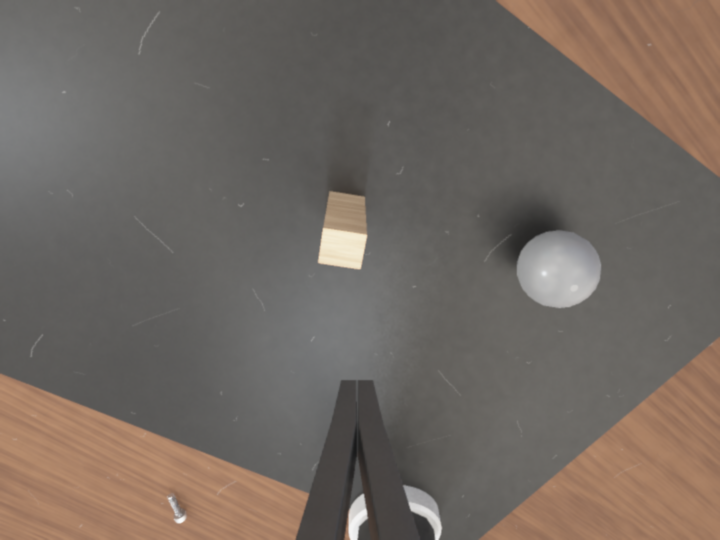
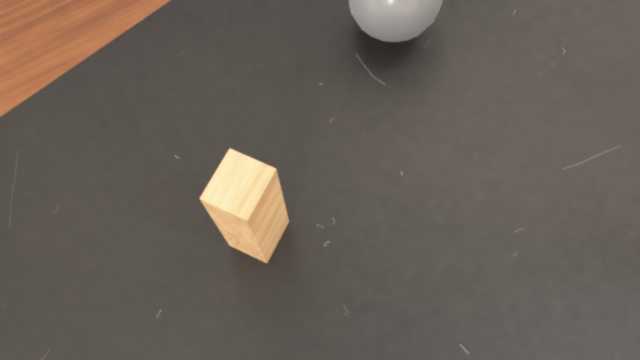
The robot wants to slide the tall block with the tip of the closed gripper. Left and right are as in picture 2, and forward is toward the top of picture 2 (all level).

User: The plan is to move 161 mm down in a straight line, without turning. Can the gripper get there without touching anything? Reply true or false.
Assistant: false
